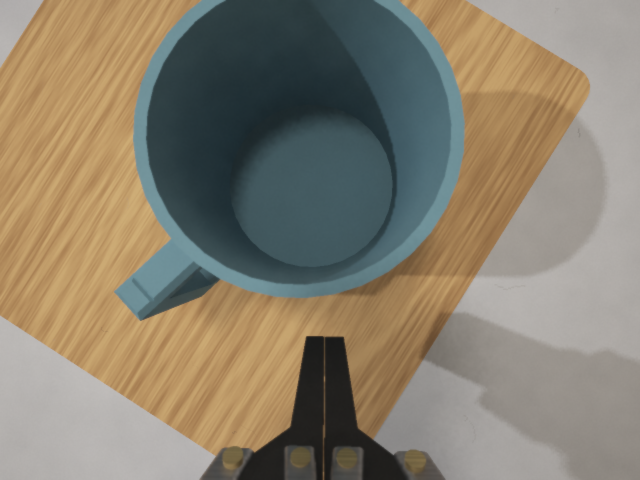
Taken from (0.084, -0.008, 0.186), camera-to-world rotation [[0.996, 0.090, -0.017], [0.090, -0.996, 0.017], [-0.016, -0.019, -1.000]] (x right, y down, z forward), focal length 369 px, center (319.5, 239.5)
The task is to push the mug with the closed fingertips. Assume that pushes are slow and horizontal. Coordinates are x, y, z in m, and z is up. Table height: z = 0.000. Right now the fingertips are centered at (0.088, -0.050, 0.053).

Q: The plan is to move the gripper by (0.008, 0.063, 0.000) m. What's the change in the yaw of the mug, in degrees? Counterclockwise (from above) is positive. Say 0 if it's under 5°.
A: 31

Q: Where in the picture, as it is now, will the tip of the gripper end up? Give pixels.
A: (361, 189)

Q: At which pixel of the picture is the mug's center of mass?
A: (296, 181)

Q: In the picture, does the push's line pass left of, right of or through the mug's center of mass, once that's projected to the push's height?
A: Right of it
